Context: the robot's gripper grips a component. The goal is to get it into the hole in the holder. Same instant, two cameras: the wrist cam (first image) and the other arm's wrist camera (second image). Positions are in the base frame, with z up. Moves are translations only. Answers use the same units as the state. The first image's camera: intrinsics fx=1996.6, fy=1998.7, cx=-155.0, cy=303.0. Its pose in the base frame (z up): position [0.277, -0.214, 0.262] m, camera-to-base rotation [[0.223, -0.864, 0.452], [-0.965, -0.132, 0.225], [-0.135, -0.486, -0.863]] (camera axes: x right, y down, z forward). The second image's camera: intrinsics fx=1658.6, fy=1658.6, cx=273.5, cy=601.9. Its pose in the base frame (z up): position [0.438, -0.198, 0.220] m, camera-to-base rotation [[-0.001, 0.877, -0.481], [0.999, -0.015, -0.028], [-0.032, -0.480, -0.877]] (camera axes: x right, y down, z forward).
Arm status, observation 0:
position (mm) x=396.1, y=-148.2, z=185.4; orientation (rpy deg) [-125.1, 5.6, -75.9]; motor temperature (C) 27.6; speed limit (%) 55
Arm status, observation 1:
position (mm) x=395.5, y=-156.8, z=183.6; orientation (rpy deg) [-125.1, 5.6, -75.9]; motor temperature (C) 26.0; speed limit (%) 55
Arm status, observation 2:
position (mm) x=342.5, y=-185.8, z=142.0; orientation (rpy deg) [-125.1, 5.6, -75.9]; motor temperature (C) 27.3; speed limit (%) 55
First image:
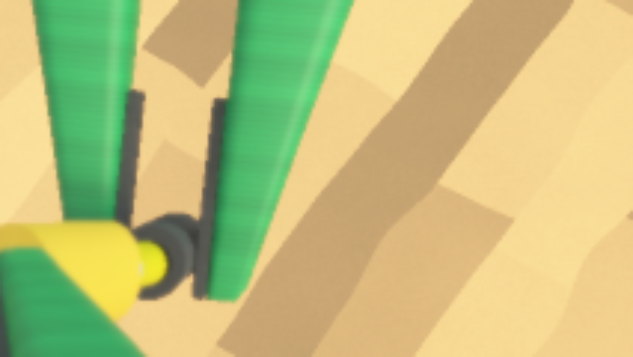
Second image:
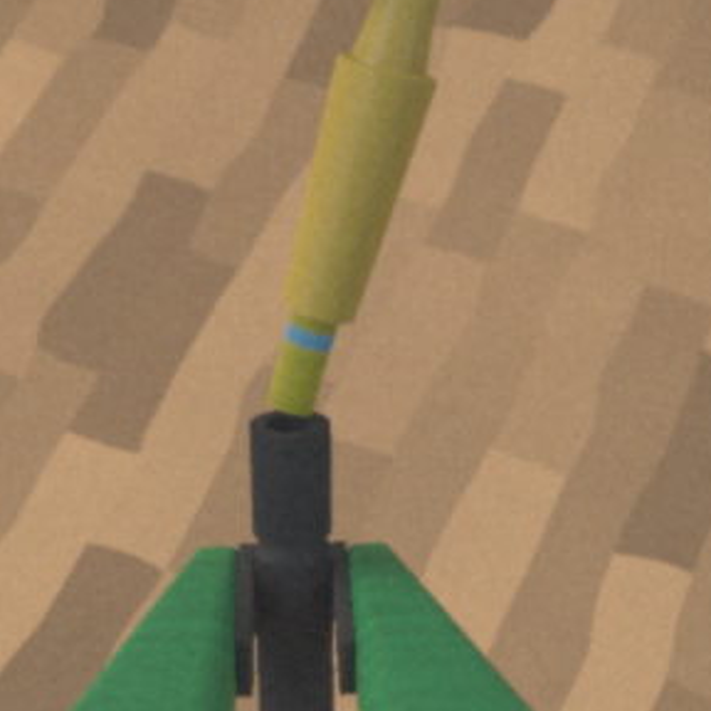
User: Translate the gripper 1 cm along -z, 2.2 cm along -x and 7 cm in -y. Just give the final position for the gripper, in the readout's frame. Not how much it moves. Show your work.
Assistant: Now at x=342.5, y=-185.8, z=142.0
Move by x=-22.0, y=-70.0, z=-10.0
x: 342.5 - 22.0 = 320.5
y: -185.8 - 70.0 = -255.8
z: 142.0 - 10.0 = 132.0
=> x=320.5, y=-255.8, z=132.0
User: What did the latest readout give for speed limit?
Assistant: 55%
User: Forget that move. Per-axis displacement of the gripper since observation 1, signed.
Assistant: x=-53.0, y=-29.0, z=-41.6
